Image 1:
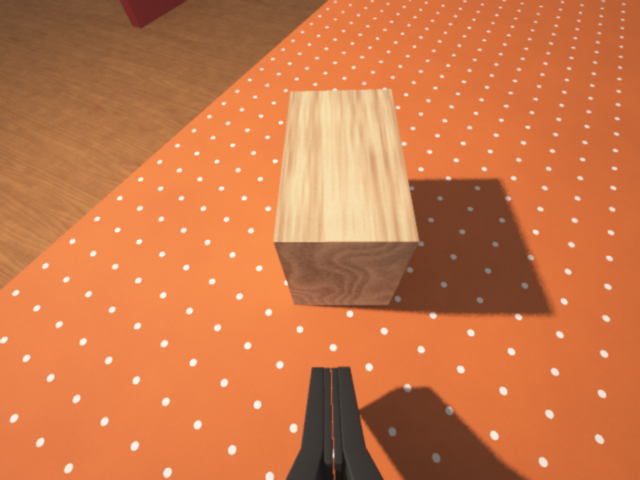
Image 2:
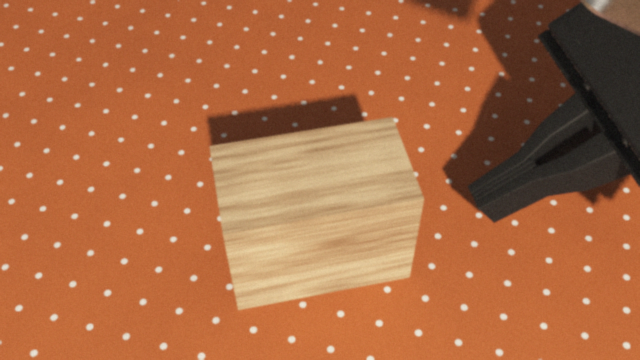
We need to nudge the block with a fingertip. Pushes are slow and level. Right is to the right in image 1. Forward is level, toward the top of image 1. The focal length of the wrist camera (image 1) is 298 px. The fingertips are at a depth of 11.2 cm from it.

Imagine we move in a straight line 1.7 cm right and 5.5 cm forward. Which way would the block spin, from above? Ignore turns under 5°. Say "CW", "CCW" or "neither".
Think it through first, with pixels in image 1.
The push goes from [331, 385] to [364, 255].
In image 1, it goes mostly up.
The center of mass is at [340, 201]. Projected to the push's height, it's at [340, 212].
The push's line passes right of the center of mass.
Pushing up, right of the center of mass, turns it counterclockwise.
Answer: CCW

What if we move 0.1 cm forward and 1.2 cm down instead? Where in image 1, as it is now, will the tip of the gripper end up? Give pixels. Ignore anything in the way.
[331, 386]

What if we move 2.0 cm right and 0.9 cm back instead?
[387, 412]

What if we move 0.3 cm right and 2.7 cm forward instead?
[337, 315]

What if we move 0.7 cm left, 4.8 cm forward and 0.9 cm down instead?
[315, 278]

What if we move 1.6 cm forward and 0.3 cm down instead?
[330, 342]

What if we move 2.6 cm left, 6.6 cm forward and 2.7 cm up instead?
[264, 203]
